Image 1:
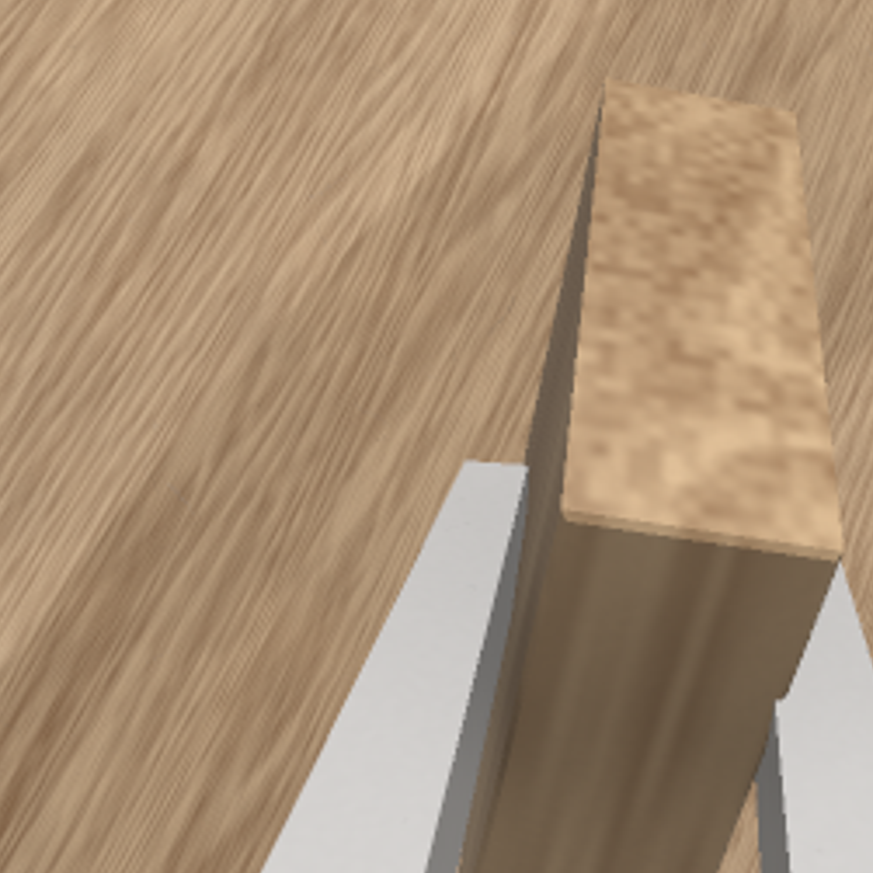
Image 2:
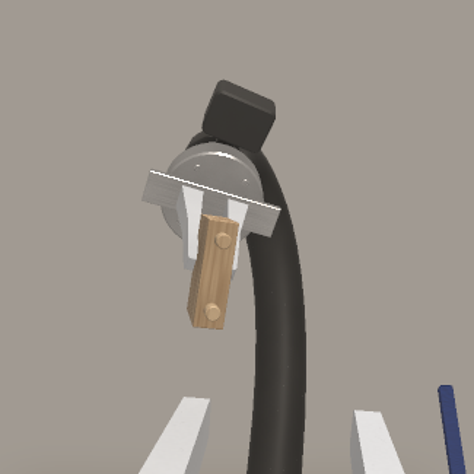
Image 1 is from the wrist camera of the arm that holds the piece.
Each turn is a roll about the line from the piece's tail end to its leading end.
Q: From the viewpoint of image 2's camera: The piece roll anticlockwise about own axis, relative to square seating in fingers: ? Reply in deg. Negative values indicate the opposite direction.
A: 8

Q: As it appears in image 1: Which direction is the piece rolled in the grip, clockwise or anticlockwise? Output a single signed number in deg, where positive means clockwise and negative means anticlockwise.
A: 8

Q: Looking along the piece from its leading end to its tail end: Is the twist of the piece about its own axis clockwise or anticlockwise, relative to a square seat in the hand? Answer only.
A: anticlockwise

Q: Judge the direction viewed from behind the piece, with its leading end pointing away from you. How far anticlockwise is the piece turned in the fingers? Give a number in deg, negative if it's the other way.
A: -8
